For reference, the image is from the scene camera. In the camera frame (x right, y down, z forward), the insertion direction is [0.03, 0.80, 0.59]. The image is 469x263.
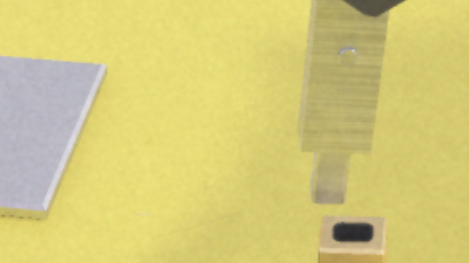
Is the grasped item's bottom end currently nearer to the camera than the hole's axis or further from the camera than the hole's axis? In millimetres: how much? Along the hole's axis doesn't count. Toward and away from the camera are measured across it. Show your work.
Bottom at (327, 198), hole at (352, 232)
Gap along the axis ≈ 3.4 mm
Pushed straight in, it lands at (327, 220)
Its miss has a component of 12.6 px further from the camera
Scale that way ≈ 5.53 px/mm
Offset = 12.6 / 5.53 = 2.3 mm
Answer: Further, 2.3 mm
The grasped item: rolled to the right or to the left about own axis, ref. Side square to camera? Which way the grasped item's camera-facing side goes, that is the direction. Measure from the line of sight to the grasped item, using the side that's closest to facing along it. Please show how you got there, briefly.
Across its bottom, its midline runs from (309, 197) to (344, 198)
Square to the camera, that would run from (309, 195) to (344, 200)
So it's rolled about 9° to the right
Answer: Right
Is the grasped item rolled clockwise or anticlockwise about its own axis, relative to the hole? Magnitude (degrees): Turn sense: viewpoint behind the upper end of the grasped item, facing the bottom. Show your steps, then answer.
Across its bottom, its midline runs from (309, 197) to (344, 198)
Matched to the hole, that would run from (309, 195) to (344, 200)
So it's rolled about 9° anticlockwise
Answer: Anticlockwise, 9 degrees
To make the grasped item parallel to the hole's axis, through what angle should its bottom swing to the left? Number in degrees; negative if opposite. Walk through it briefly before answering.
Bottom at (327, 198)
20 mm back along its center line: (344, 49)
If it were straight, that would be at (323, 60)
The difference has a component of 21.7 px to the right
At about 8.9 px/mm, that's 21.7 / 8.9 = 2.4 mm
Its upper end leans asin(2.4 / 20) = 7° that way, so its bottom points to the left
Answer: -7
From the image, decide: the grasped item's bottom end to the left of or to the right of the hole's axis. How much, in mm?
Left, 2.9 mm
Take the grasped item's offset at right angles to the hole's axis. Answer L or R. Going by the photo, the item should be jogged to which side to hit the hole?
R
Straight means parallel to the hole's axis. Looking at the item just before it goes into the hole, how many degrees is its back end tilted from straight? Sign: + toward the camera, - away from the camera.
-8°
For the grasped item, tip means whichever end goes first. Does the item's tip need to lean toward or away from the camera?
It needs to lean away from the camera.
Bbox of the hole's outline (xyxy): [333, 223, 372, 241]
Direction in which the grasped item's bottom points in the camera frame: [-0.10, 0.87, 0.48]
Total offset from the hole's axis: 3.7 mm
